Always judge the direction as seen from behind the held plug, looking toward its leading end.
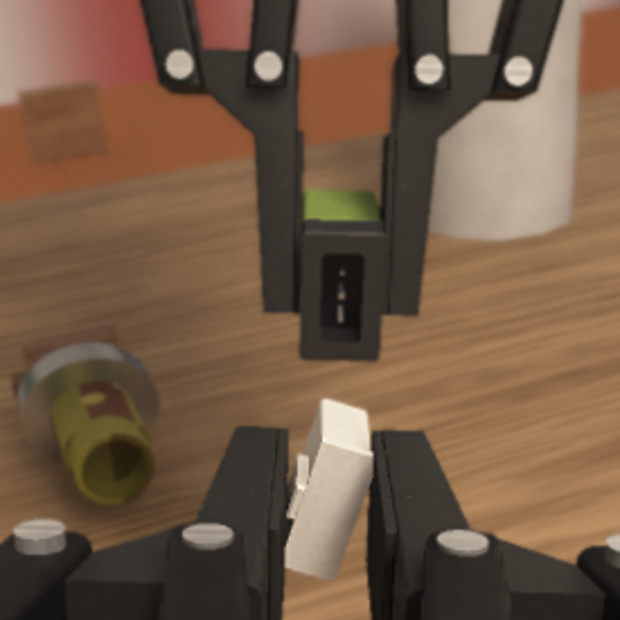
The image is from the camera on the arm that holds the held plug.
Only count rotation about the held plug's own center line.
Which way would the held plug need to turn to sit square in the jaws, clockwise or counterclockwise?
Counterclockwise
